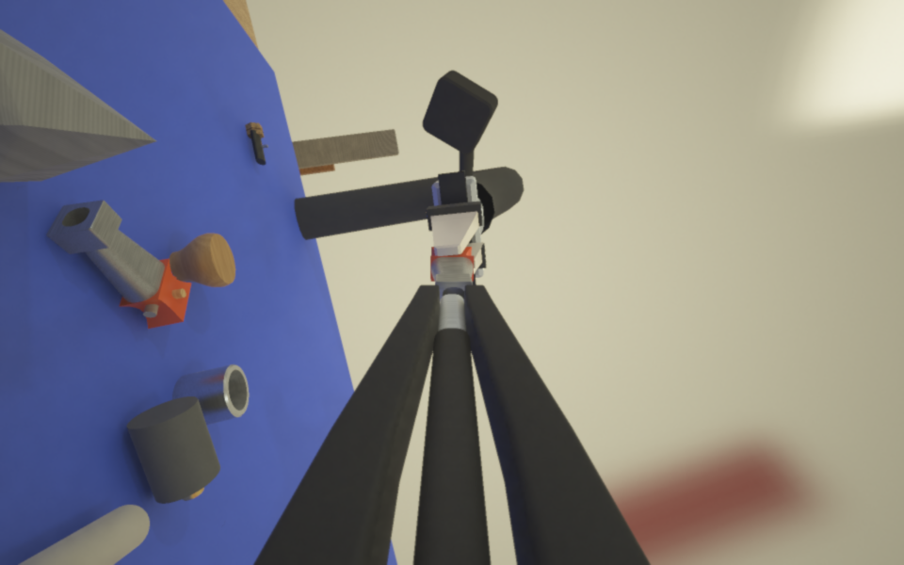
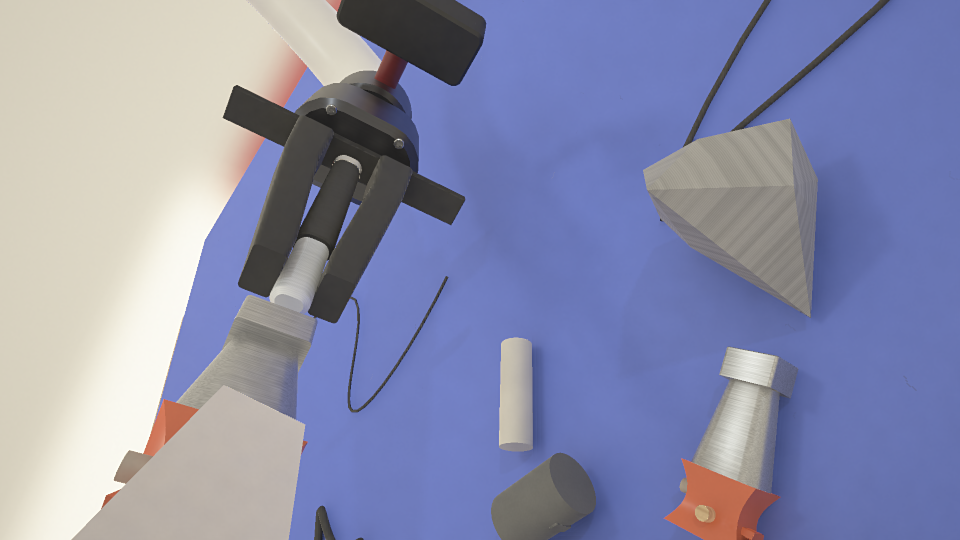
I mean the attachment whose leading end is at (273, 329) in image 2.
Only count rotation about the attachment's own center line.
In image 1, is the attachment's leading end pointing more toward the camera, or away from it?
toward

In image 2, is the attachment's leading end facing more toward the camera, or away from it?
away

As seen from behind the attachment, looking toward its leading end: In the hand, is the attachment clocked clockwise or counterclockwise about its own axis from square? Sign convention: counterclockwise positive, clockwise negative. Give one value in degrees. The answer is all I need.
+7

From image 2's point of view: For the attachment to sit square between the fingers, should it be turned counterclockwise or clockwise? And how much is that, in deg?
7 degrees clockwise

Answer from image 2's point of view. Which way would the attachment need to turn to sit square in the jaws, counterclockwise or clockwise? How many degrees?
7 degrees clockwise
